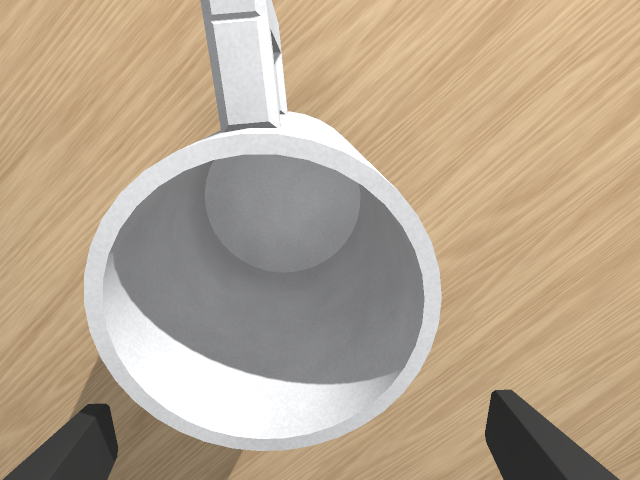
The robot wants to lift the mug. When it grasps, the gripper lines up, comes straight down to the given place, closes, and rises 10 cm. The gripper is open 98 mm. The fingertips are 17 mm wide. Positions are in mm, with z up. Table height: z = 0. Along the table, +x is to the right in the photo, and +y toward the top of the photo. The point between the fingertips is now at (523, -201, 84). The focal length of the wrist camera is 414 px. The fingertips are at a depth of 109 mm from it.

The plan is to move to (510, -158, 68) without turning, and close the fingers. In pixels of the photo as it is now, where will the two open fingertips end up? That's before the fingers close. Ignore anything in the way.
(57, 250) and (436, 243)

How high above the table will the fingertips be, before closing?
68 mm

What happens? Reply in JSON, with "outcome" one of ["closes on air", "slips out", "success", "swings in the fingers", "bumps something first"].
{"outcome": "success"}

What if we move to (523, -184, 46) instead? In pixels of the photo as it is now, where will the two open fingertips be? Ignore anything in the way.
(153, 297) and (447, 290)

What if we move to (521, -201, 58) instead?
(142, 365) and (448, 356)
